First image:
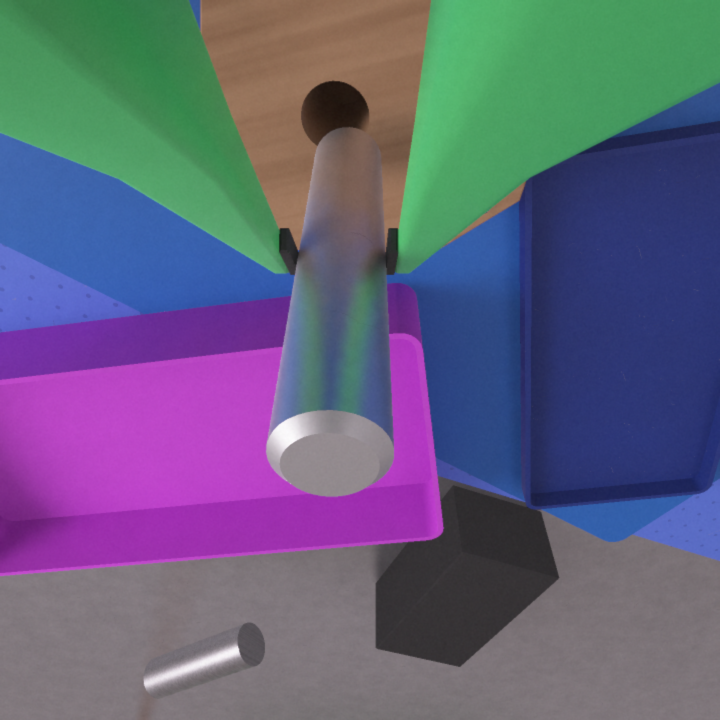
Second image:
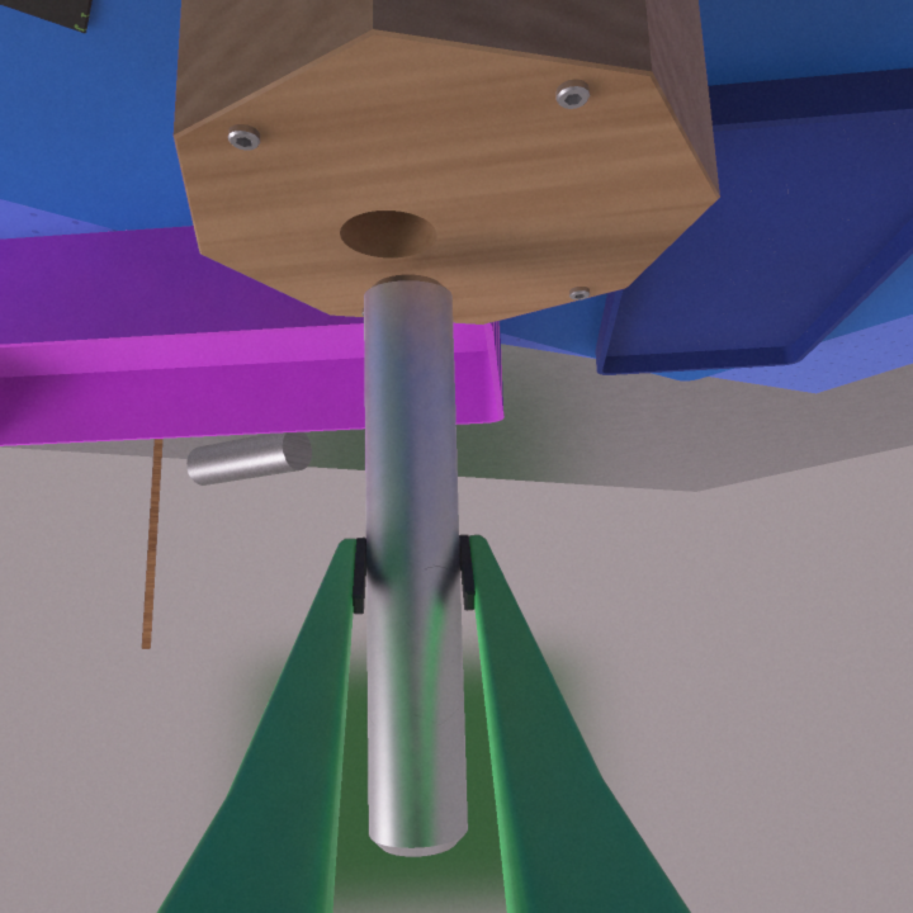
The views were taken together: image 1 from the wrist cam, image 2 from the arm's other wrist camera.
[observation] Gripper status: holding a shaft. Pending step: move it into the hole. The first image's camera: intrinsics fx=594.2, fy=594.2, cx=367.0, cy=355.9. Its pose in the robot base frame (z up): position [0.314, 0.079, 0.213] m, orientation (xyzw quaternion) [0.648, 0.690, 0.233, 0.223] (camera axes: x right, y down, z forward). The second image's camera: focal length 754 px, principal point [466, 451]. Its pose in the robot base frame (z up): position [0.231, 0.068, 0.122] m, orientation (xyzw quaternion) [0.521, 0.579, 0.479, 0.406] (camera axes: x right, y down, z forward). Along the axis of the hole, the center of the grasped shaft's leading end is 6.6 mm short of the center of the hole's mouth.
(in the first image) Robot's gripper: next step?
Tilt the shaft's back end 3° nearer to the camera, pivoting on its tip. Move the shaft 4.7 mm to the left and 7.5 mm nearer to the camera. Then guide it straight in.
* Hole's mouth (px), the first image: [335, 117]
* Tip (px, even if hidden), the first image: [348, 157]
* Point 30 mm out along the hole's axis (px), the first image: [328, 157]
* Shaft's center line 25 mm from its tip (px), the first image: [345, 201]
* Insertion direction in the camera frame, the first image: [0.01, -0.61, 0.79]
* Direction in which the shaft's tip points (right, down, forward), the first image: [0.00, -0.65, 0.76]
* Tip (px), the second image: [408, 287]
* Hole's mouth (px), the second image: [388, 235]
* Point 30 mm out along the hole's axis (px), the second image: [389, 391]
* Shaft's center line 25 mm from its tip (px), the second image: [410, 413]
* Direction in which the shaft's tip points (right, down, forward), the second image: [-0.03, -0.99, 0.16]
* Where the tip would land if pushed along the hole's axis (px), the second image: [407, 256]
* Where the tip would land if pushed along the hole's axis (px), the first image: [349, 149]

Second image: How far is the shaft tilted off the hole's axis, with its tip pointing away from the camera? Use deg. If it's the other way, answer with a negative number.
-3

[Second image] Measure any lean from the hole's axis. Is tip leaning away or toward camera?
toward

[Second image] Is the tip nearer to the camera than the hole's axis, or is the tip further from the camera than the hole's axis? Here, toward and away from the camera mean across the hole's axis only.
Further

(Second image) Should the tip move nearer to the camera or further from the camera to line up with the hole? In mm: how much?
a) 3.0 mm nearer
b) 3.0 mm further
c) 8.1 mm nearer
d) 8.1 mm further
c
